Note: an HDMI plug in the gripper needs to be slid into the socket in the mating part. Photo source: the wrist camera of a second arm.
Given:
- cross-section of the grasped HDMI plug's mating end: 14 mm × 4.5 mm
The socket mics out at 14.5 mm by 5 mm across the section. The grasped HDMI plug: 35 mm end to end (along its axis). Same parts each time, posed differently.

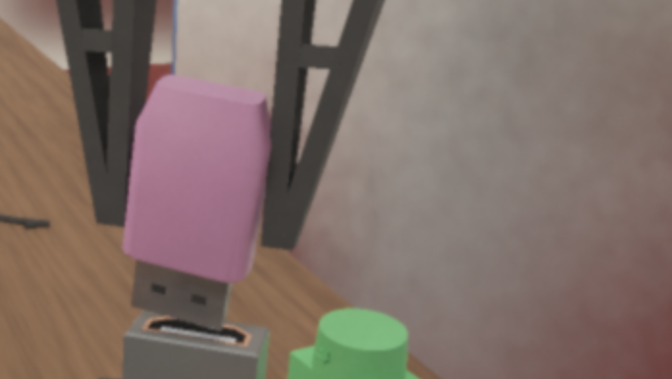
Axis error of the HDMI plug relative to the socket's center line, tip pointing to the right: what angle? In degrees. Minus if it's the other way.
-4
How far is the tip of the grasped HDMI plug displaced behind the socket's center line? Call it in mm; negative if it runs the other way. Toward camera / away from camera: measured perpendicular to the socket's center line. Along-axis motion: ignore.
+1.9
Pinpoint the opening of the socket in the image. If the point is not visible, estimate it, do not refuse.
(197, 329)
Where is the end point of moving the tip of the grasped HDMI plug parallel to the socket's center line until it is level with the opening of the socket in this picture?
(178, 323)
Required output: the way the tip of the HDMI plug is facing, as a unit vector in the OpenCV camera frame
[-0.10, 0.90, 0.42]
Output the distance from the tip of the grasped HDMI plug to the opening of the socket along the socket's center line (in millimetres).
1.8 mm

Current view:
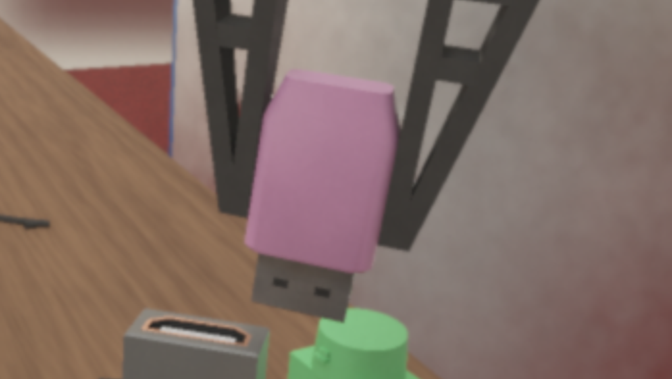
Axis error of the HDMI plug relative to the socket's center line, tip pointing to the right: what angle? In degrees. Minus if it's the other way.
-4
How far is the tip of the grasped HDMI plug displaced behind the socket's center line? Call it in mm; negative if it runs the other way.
+5.4
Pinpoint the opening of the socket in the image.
(197, 329)
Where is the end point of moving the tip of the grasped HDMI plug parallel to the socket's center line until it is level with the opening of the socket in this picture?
(297, 324)
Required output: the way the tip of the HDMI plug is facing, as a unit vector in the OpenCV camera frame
[-0.09, 0.92, 0.38]
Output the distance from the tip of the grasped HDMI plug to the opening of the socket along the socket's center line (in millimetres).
2.9 mm

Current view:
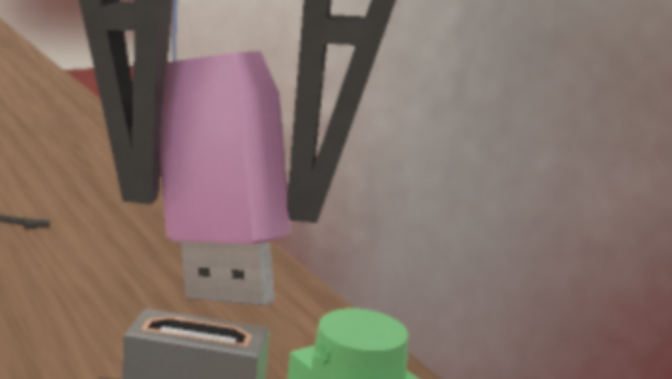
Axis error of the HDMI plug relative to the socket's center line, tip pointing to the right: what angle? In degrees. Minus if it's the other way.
+9
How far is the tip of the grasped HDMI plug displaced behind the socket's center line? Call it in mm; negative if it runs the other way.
-0.7
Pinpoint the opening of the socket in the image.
(197, 329)
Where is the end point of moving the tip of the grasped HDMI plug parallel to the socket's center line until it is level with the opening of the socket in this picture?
(230, 334)
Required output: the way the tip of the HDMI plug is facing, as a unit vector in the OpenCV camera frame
[0.10, 0.99, 0.11]
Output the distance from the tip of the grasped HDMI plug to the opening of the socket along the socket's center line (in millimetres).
5.6 mm

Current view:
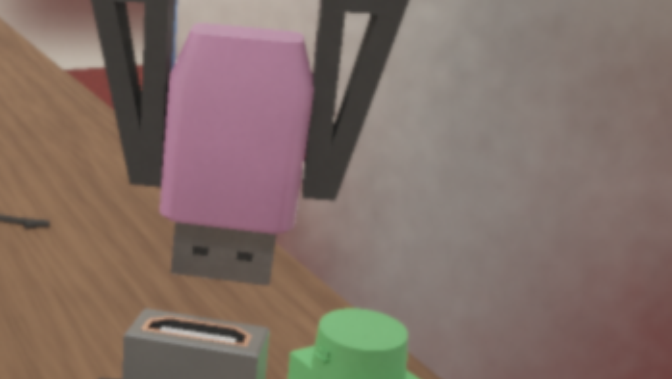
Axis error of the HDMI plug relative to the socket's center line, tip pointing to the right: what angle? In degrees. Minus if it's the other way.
-2
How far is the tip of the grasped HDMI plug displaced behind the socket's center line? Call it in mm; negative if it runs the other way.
-1.5
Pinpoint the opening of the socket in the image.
(197, 329)
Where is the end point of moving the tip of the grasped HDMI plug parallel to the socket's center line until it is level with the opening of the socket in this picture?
(216, 335)
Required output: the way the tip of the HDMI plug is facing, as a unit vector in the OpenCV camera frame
[-0.05, 0.91, 0.41]
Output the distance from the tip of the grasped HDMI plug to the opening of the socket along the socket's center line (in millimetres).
9.7 mm
